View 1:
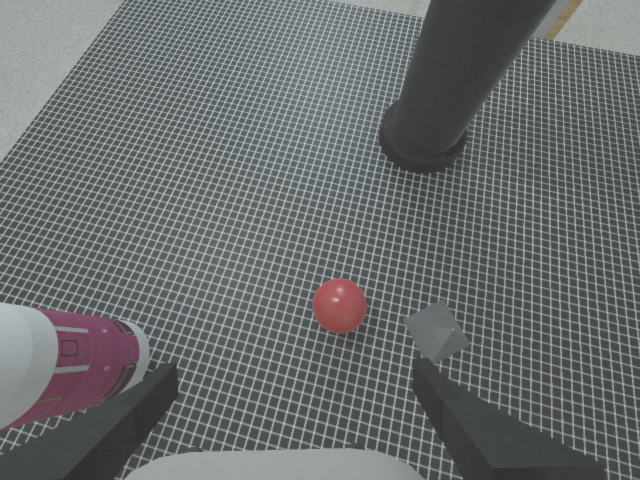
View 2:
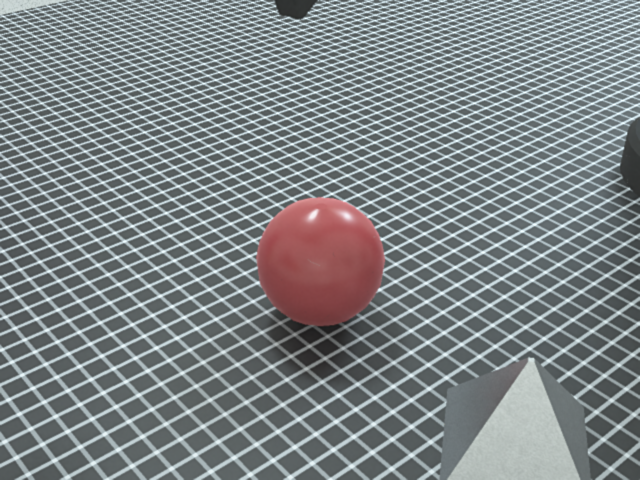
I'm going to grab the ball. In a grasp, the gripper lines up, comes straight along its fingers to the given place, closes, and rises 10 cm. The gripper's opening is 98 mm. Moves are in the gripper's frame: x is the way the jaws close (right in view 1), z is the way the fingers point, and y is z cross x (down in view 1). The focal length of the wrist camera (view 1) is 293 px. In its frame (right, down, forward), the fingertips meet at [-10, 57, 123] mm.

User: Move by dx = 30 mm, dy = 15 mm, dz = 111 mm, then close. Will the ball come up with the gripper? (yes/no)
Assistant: yes
